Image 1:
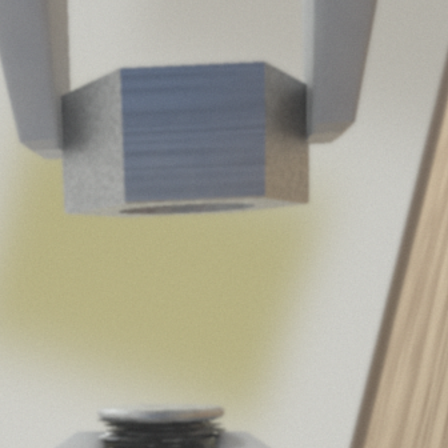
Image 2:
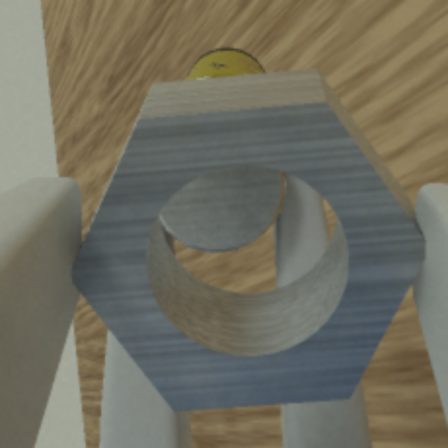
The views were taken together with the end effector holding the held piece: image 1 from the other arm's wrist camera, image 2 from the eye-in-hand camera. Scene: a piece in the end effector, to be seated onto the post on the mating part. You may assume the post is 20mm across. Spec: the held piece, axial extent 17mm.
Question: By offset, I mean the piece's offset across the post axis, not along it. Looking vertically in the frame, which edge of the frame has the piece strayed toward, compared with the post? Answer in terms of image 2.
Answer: The top edge
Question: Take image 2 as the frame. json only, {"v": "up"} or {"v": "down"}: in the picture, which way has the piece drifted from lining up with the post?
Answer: {"v": "up"}
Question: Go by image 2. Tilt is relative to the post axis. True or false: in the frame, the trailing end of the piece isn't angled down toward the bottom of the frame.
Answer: False
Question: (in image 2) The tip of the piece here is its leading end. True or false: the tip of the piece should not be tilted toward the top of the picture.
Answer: True
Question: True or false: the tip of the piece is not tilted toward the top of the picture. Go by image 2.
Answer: False
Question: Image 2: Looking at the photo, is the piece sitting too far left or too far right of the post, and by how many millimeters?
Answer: Too far right, 4.0 mm
